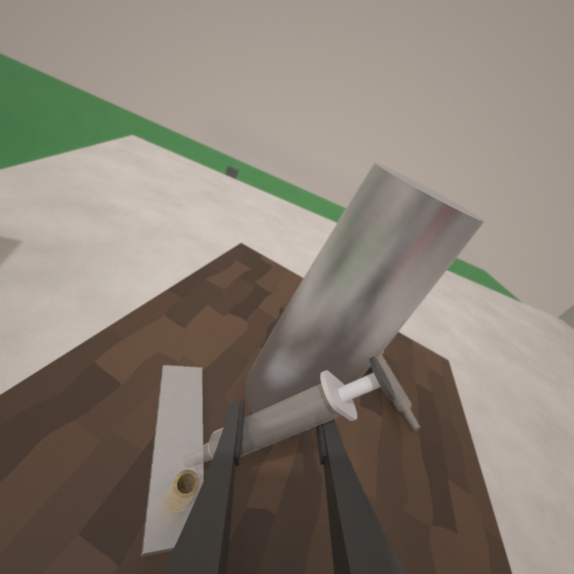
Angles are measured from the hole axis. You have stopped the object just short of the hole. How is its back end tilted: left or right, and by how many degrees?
Right, 32°
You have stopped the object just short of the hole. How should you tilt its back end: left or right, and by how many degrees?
Left, 32°
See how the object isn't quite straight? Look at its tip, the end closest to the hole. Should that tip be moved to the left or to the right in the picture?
Right
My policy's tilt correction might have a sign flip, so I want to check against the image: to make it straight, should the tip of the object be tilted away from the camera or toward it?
The tip should be tilted away from the camera.
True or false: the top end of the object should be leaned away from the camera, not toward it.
False
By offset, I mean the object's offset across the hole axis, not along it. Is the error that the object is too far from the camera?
Yes
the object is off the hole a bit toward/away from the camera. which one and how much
away, 6.0 mm
